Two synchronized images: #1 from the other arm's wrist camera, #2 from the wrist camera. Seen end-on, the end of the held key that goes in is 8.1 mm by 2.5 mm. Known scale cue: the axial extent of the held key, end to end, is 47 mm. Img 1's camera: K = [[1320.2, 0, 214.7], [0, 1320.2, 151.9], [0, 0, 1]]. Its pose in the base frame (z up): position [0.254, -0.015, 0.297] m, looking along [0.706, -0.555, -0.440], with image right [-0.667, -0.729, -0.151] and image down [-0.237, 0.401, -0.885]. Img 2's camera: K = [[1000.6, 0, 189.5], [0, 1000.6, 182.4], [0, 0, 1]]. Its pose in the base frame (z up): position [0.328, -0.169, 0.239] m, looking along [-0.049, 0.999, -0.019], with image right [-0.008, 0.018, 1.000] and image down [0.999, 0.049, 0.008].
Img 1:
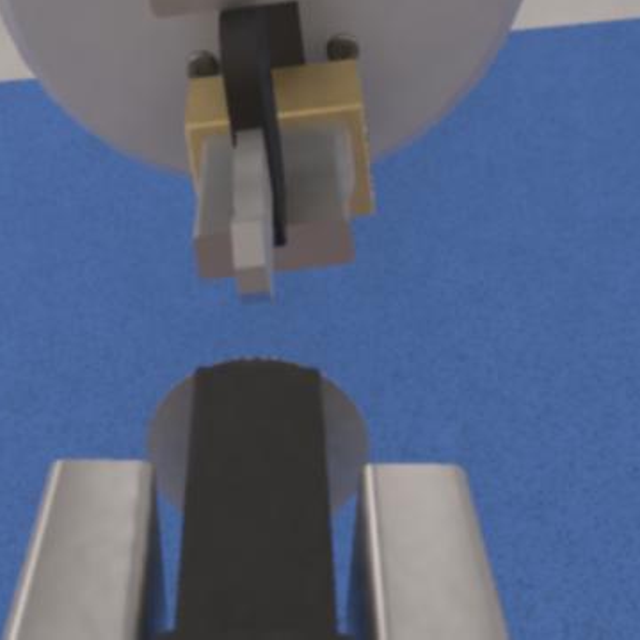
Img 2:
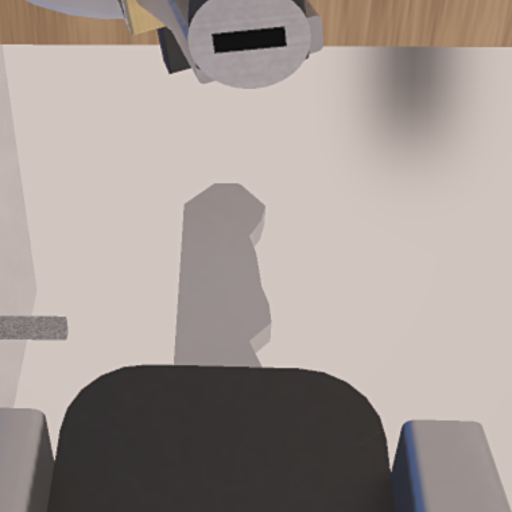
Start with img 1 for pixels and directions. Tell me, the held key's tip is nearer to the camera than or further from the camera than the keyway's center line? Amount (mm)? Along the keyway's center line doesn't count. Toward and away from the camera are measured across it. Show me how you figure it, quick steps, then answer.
Img 1: tip at (251, 279), keyway at (257, 451)
Img 2: tip at (227, 192), keyway at (249, 39)
Let g be the gap along the axis, d the offset away from img 1's camera, and s the offset to the right in img 1
s ≈ -0.5 mm
In img 1 it looks 13.4 mm out along the axis: 0.62 g - 0.79 d = 13.4
In img 2 it looks -2.2 mm across the axis (right is positive): -0.99 d - 0.11 s = -2.2
Solving: g = 24.5 mm, d = 2.3 mm
Final answer: Further, 2.3 mm
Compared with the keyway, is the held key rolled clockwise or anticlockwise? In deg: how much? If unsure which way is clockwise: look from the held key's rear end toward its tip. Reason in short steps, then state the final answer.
Across its tip, its midline runs from (236, 281) to (267, 278)
Matched to the keyway, that would run from (236, 279) to (267, 279)
So it's rolled about 8° clockwise
Final answer: Clockwise, 8°
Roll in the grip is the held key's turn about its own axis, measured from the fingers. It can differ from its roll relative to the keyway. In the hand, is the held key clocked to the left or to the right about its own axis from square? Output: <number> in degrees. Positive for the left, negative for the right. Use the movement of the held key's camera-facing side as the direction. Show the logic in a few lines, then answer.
Across its tip, its midline runs from (236, 281) to (267, 278)
Square in the fingers, that would run from (236, 281) to (267, 278)
So it's rolled about 0°
Final answer: 0
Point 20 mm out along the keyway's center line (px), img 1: (258, 285)
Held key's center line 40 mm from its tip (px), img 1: (254, 88)
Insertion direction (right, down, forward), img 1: [-0.03, 0.43, -0.90]
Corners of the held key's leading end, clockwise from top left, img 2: (214, 183), (239, 183), (239, 202), (214, 201)
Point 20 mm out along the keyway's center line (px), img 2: (249, 155)
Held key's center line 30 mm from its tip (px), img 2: (221, 466)
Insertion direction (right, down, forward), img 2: [0.04, -0.68, 0.73]
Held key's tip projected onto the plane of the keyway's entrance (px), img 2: (230, 45)
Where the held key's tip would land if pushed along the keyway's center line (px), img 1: (249, 479)
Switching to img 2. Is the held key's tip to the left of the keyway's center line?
Yes
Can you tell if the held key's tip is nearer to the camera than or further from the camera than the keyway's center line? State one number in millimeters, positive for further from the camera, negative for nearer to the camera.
+0.8
